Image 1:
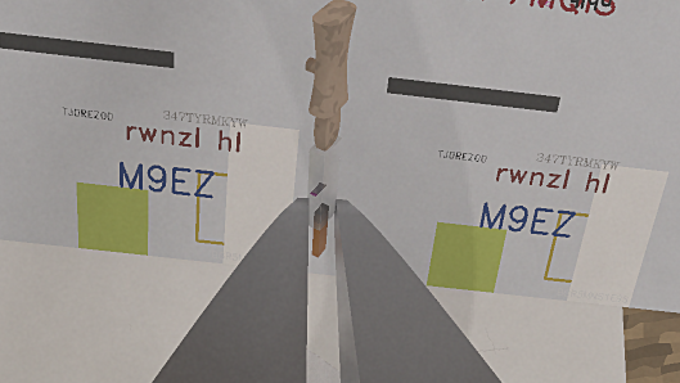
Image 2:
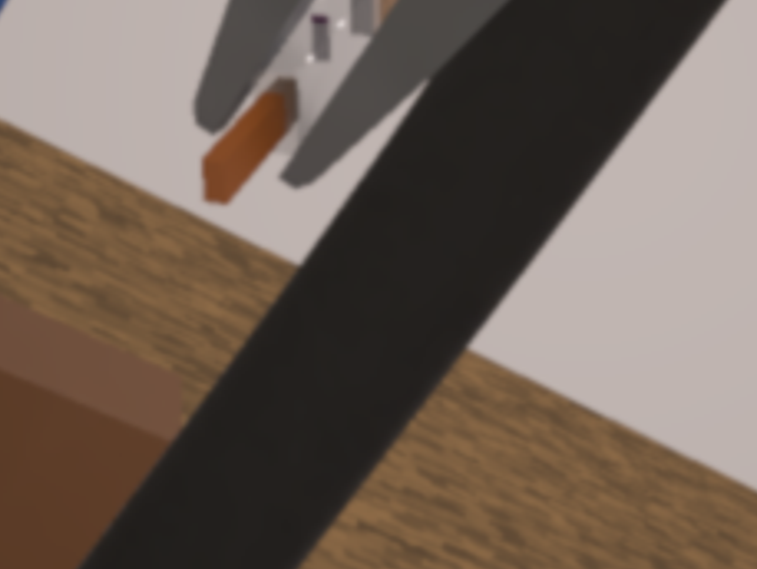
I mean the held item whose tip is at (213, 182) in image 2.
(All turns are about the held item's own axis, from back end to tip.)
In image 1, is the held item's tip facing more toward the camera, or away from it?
Away

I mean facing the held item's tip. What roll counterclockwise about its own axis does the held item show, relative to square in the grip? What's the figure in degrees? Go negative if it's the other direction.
30
